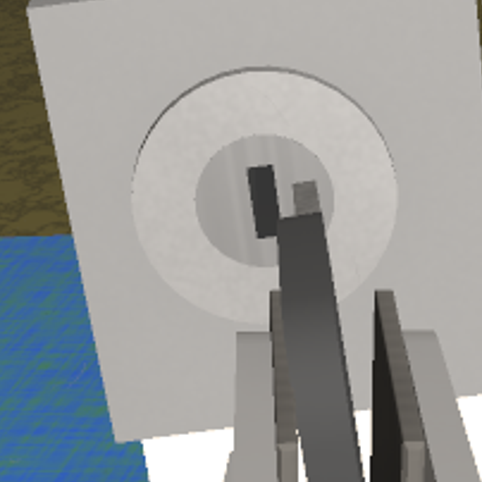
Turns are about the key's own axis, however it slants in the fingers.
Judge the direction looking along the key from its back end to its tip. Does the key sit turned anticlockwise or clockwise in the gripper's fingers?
anticlockwise
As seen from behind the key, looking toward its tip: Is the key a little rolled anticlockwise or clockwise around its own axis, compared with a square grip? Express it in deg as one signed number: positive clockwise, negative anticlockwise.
-9
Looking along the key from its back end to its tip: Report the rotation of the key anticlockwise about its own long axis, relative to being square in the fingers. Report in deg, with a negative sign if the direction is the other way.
9
